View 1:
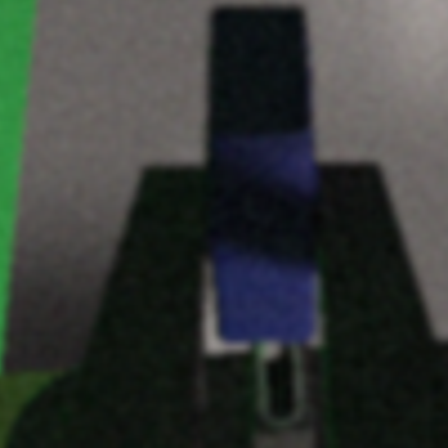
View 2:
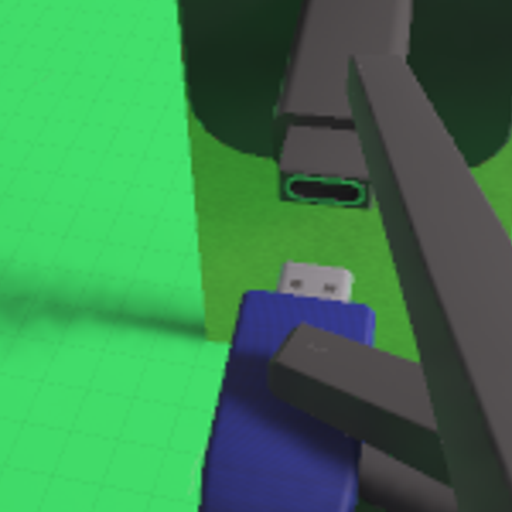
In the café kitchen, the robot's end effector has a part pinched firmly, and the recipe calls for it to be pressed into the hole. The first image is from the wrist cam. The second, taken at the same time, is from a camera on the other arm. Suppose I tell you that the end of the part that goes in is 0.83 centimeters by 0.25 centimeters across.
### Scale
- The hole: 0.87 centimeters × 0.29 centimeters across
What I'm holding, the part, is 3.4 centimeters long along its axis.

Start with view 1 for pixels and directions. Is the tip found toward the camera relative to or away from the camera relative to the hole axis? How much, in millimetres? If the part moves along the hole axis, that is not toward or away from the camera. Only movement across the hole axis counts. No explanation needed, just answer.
Toward, 0.6 mm
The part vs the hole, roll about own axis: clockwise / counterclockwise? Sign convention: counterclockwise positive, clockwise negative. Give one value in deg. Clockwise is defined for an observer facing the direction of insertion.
-2
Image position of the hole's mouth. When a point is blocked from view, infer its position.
(280, 379)
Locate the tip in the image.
(266, 318)
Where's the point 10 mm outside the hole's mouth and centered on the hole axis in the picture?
(280, 322)
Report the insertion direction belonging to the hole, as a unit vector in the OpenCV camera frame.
[-0.06, 0.68, 0.73]
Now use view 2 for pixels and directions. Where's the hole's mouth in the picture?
(325, 190)
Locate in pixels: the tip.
(316, 271)
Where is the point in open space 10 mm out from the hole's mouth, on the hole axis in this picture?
(314, 251)
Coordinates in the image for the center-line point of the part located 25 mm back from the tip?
(282, 470)
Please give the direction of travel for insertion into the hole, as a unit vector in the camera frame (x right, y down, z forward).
[0.18, -0.54, 0.82]
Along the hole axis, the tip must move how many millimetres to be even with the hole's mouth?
11.7 mm
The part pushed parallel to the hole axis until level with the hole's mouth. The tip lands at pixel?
(329, 198)
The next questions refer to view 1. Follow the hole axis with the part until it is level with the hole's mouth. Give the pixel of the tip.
(267, 385)
